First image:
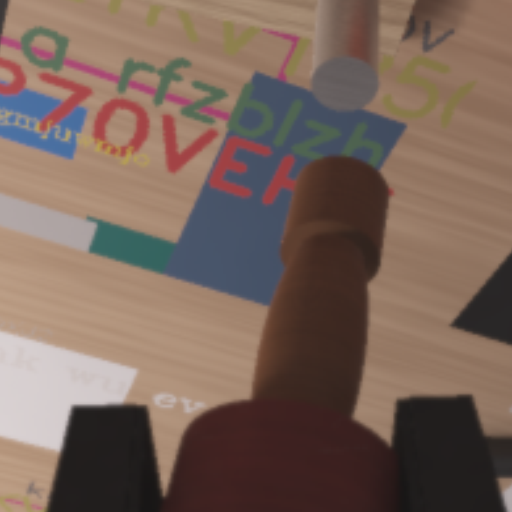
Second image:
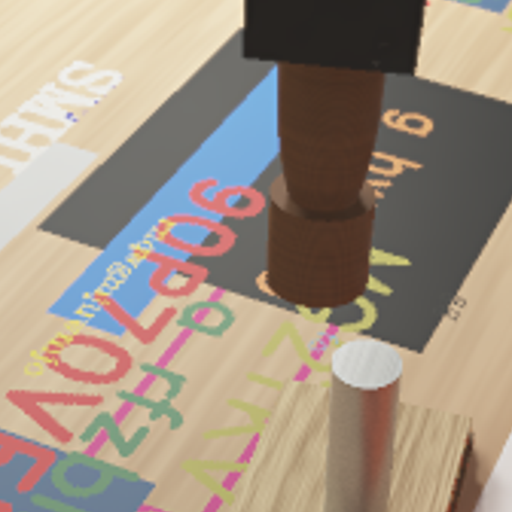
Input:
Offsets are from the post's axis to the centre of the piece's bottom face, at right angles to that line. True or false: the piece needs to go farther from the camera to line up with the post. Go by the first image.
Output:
False

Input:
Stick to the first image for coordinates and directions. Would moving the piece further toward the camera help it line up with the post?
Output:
Yes

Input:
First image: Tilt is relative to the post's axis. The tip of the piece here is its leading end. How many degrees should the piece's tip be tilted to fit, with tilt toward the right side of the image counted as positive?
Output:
-5°
